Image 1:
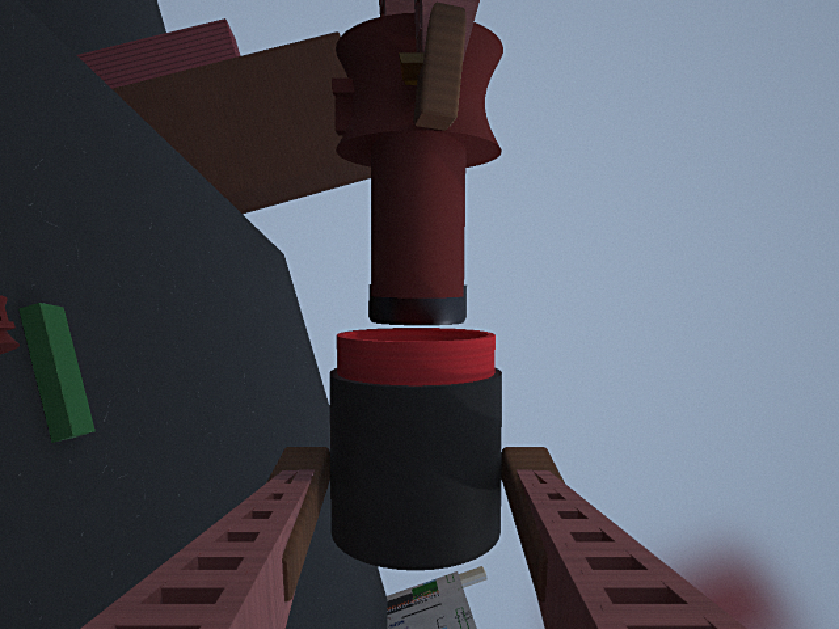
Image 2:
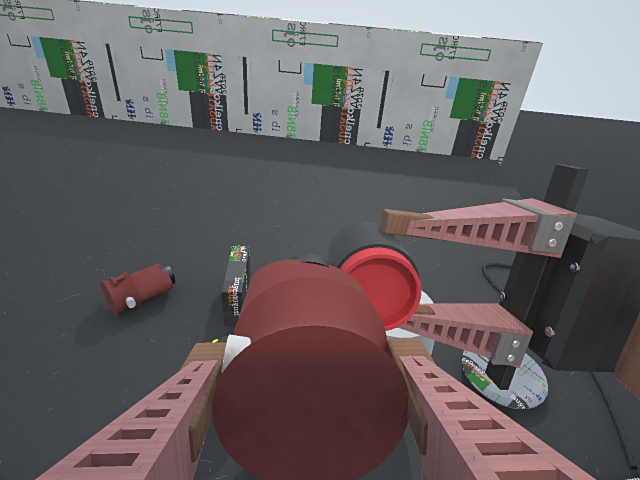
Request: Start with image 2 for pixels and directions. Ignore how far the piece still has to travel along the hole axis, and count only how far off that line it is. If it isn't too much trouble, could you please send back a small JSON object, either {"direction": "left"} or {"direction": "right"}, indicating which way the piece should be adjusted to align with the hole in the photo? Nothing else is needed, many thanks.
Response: {"direction": "right"}

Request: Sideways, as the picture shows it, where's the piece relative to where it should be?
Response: Too far left

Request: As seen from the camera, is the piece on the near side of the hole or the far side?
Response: near

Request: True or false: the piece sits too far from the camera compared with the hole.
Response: False
